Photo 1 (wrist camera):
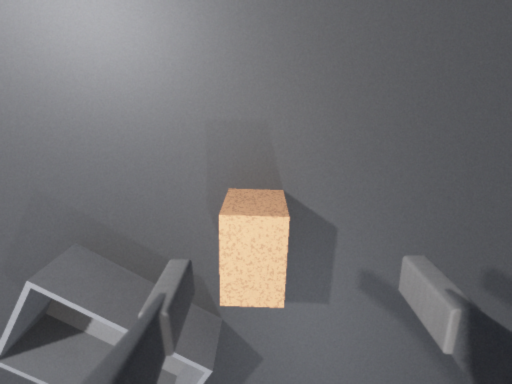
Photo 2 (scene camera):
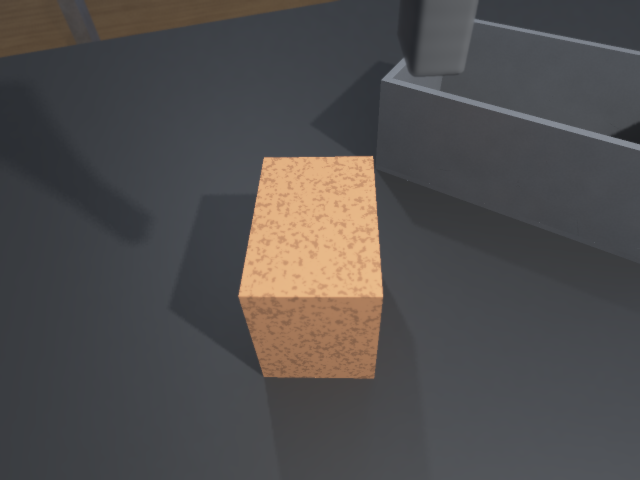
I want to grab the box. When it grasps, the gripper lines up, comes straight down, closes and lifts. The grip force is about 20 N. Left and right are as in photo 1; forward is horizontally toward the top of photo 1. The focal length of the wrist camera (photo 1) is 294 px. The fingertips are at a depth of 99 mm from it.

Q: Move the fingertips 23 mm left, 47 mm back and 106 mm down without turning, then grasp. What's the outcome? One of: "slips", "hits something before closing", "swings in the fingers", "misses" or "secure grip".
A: secure grip

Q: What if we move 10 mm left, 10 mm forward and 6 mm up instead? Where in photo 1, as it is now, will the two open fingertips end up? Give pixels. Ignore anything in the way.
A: (156, 258) and (381, 254)

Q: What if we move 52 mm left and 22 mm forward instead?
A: (28, 213) and (243, 209)
